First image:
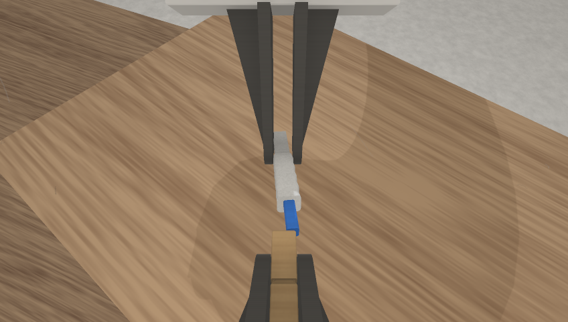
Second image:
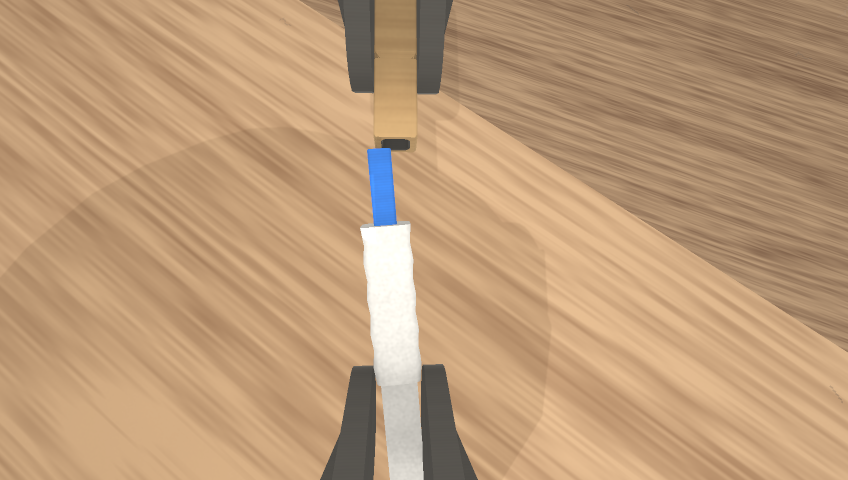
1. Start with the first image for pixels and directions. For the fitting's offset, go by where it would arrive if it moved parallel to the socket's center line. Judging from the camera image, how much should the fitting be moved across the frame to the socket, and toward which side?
2.9 mm toward the left
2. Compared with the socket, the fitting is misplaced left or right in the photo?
Right
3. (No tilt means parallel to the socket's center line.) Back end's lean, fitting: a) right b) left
b
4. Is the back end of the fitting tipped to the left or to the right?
left
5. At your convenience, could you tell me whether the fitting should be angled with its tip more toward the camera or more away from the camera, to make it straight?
Away
